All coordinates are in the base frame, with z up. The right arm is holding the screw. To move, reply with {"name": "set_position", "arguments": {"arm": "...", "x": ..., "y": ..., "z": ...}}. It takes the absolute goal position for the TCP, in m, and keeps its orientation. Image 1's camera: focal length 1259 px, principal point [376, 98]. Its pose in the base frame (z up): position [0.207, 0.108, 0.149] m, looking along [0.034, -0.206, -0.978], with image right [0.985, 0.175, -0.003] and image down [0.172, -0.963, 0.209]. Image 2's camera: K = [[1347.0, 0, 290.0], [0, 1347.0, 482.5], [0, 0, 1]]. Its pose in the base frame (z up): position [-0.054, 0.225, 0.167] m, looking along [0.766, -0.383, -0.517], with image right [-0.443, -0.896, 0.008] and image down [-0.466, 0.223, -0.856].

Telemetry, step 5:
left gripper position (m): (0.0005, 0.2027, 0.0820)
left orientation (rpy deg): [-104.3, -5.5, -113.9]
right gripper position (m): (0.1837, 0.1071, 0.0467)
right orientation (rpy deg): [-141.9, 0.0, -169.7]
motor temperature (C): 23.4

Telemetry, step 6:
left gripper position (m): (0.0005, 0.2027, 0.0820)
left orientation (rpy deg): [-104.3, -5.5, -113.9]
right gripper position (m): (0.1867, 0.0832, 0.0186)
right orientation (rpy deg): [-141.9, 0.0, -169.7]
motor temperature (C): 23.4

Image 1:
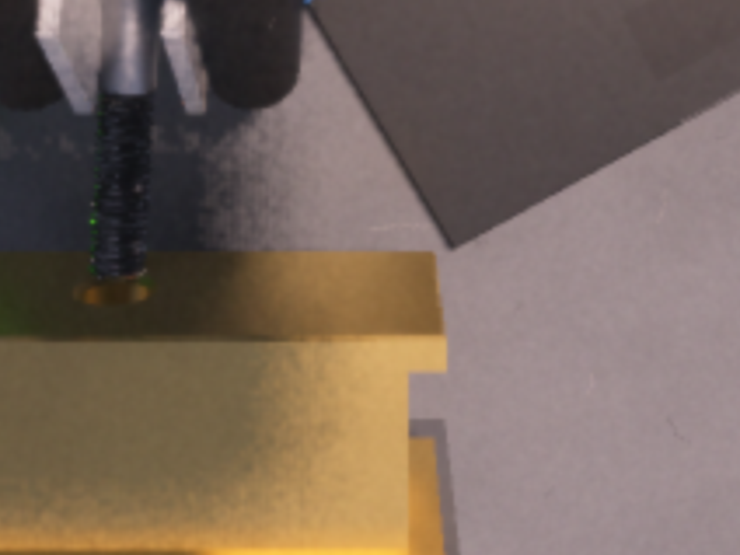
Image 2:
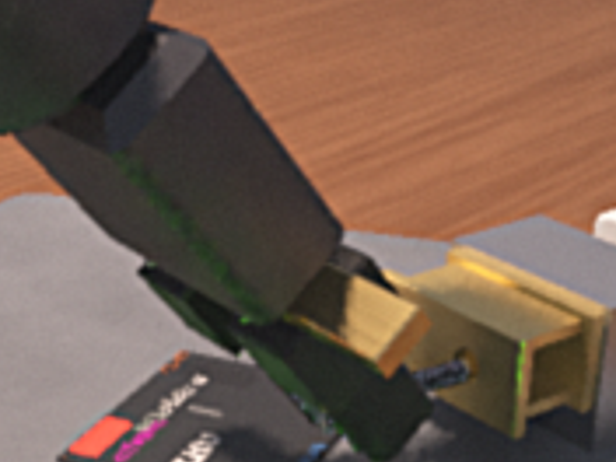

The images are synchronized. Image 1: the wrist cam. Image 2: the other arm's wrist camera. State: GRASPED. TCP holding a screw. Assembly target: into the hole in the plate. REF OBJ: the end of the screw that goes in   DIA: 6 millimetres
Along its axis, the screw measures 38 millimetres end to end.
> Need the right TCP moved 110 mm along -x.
{"name": "set_position", "arguments": {"arm": "right", "x": 0.0767, "y": 0.0832, "z": 0.0186}}
